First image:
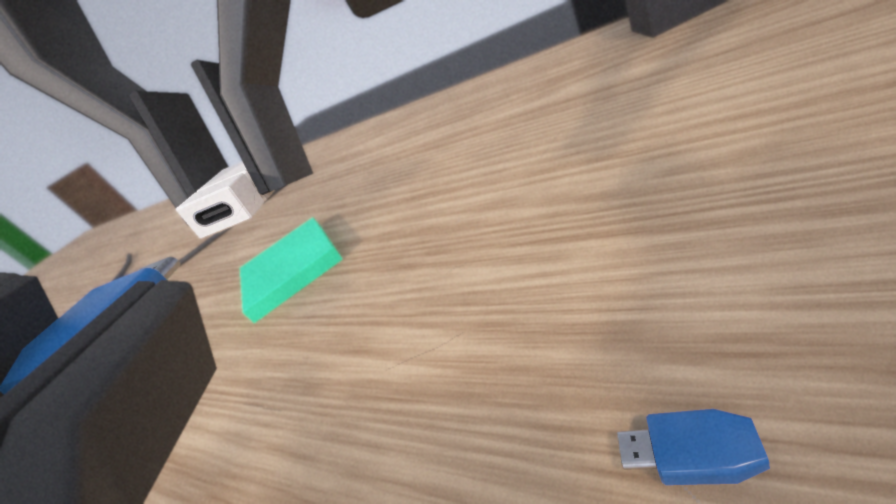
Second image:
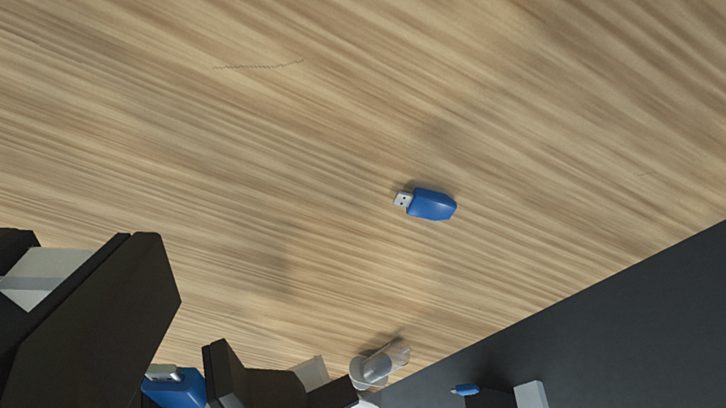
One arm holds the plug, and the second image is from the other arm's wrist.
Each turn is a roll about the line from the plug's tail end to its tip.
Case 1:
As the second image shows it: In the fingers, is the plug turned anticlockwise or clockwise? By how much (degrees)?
clockwise, 25 deg
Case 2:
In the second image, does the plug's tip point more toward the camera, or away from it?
toward
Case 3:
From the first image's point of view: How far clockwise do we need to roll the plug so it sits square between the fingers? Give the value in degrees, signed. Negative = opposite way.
25
